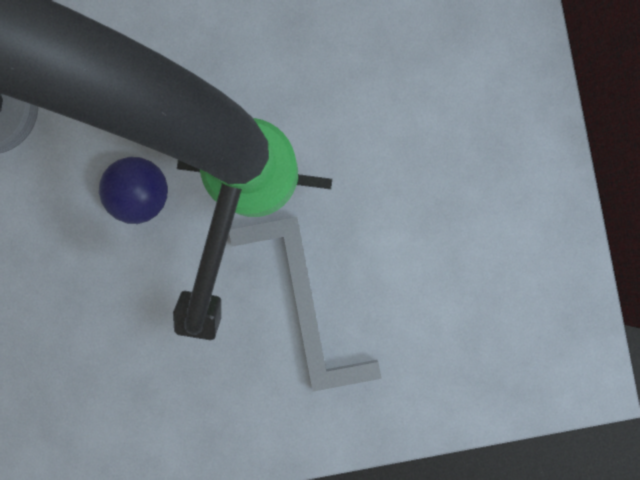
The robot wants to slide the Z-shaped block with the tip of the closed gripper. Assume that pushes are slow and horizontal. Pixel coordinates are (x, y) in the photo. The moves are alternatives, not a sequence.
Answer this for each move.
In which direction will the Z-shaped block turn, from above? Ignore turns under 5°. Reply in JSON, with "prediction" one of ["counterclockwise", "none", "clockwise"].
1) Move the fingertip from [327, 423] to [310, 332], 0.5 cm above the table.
{"prediction": "none"}
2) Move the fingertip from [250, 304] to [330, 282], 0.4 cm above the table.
{"prediction": "clockwise"}
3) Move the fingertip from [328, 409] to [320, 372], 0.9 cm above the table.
{"prediction": "none"}
